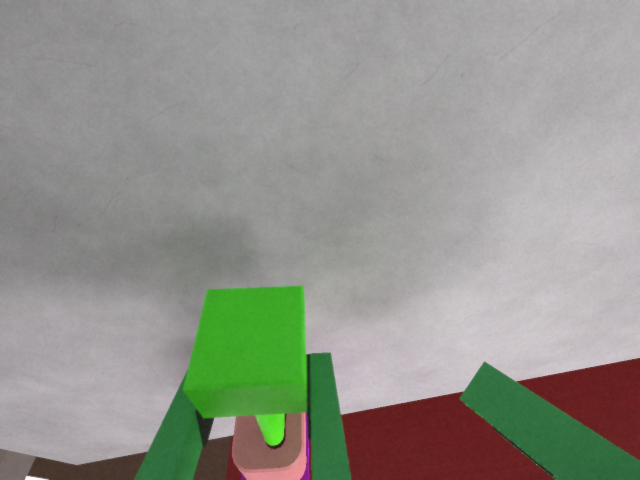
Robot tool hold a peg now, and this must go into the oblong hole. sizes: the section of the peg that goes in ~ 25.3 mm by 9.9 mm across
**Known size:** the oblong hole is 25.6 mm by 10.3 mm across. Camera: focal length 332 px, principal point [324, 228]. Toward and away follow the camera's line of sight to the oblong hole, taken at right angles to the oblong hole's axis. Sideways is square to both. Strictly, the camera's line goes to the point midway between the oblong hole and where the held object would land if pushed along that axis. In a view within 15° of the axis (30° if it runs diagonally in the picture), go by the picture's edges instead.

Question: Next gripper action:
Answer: It's lined up and straight, so push it straight in.
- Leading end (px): [274, 416]
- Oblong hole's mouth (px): [275, 420]
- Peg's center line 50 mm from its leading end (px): [263, 377]
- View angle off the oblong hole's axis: 17°
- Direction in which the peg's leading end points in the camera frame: [-0.01, 0.72, 0.70]
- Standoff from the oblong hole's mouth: 5.4 mm
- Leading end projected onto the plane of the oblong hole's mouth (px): [275, 420]
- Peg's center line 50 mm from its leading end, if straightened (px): [263, 377]
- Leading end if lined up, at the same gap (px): [274, 416]
